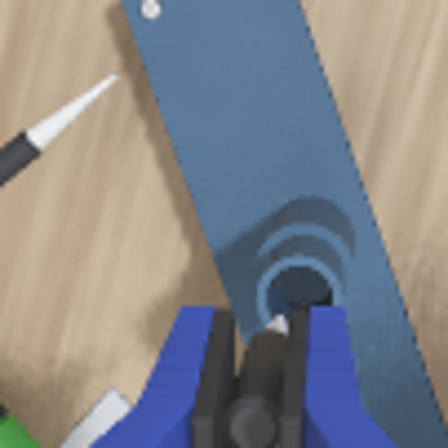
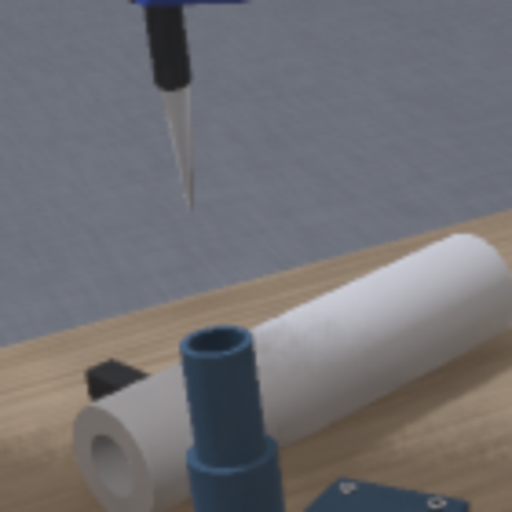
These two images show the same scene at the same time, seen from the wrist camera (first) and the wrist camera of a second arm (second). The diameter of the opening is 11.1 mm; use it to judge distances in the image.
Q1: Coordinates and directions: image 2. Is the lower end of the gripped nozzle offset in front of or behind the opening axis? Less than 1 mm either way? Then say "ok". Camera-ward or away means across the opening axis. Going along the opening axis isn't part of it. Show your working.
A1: Tip at (191, 210), opening at (216, 341)
Gap along the axis ≈ 27.4 mm
Pushed straight in, it lands at (211, 347)
Its miss has a component of 6.2 px toward the viewer
Scale that way ≈ 2.14 px/mm
Offset = 6.2 / 2.14 = 2.9 mm
Answer: in front
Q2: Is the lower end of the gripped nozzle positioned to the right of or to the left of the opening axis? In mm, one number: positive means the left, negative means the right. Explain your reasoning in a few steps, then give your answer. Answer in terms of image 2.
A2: Tip at (191, 210), opening at (216, 341)
Gap along the axis ≈ 27.4 mm
Pushed straight in, it lands at (211, 347)
Its miss has a component of 5.6 px to the left
Scale that way ≈ 5.28 px/mm
Offset = 5.6 / 5.28 = 1.1 mm
Answer: 1.1
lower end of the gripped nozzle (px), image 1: (280, 317)
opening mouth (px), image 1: (299, 298)
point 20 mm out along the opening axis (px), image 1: (294, 323)
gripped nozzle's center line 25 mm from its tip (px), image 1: (270, 356)
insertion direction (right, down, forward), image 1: [0.00, -0.22, 0.97]
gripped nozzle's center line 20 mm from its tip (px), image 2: (176, 102)
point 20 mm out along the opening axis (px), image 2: (202, 242)
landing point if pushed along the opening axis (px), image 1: (288, 283)
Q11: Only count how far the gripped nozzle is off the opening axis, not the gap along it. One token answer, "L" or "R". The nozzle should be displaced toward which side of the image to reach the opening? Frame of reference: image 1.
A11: R
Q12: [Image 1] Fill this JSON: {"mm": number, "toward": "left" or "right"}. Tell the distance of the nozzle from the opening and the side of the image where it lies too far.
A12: {"mm": 1.8, "toward": "left"}
